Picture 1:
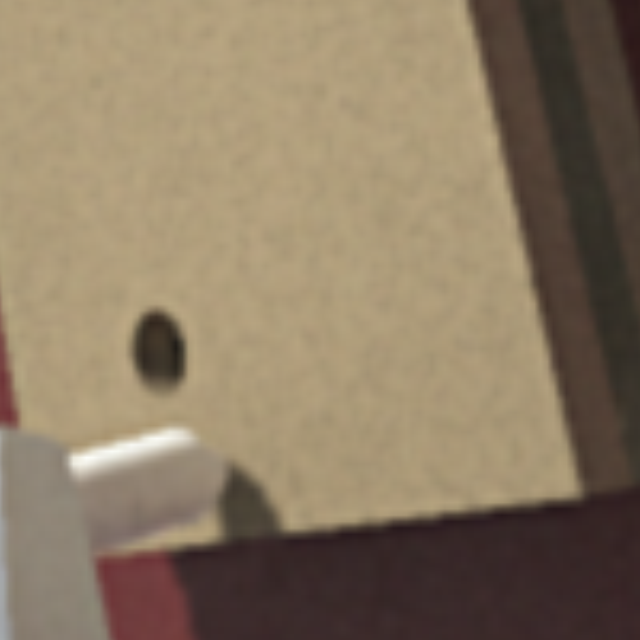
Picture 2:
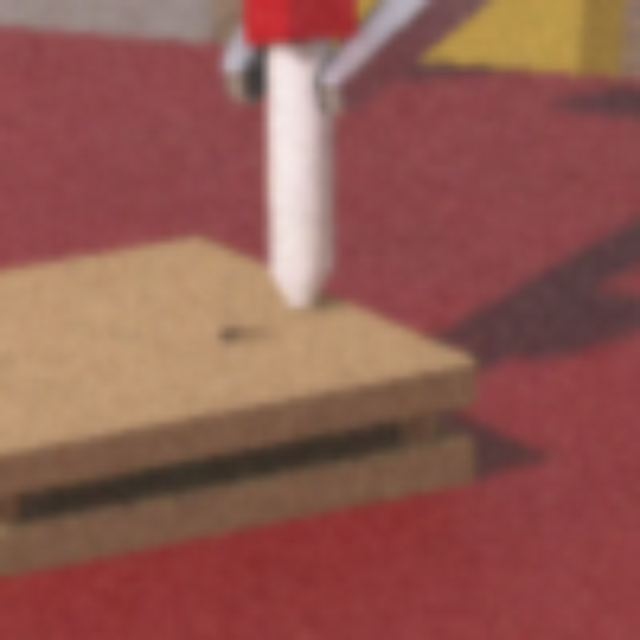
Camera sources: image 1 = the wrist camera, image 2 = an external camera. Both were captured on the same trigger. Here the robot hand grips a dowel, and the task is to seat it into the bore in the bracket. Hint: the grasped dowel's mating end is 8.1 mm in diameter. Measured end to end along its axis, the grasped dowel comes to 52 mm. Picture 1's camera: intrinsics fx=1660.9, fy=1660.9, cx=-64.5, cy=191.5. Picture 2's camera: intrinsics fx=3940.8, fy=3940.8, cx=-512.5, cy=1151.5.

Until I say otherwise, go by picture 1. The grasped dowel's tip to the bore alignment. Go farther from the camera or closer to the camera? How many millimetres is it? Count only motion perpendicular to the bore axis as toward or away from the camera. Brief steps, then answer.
Picture 1: tip at (215, 466), bore at (158, 353)
Picture 2: tip at (301, 305), bore at (250, 334)
Let g be the gap along the axis, d the offset away from picture 1's camera, and s the offset downward in picture 1
s ≈ 10.8 mm
In picture 1 it looks -3.9 mm out along the axis: 0.8 g + 0.6 d - 0.03 s = -3.9
In picture 2 it looks 3.6 mm out along the axis: 0.96 g - 0.26 d + 0.13 s = 3.6
Solving: g = 0.5 mm, d = -6.6 mm
So: 6.6 mm farther
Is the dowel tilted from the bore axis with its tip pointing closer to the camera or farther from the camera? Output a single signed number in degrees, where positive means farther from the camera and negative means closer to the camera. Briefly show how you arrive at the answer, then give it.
Tip at (215, 466)
10 mm back along its center line: (144, 488)
If it were straight, that would be at (124, 479)
The difference has a component of 16.1 px closer to the camera
At about 6.84 px/mm, that's 16.1 / 6.84 = 2.4 mm
Its rear end leans asin(2.4 / 10) = 14° that way, so its tip points farther from the camera
So: 14
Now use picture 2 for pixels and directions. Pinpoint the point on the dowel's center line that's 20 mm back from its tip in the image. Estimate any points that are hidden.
(301, 151)
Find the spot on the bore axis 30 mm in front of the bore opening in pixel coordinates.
(255, 104)
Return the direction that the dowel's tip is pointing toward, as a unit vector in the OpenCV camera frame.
[0.05, 0.97, 0.23]
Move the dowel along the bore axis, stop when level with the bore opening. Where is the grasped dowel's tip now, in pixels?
(301, 309)
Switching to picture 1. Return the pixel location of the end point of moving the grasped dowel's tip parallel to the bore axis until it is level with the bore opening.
(219, 466)
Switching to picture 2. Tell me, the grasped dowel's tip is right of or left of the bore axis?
right
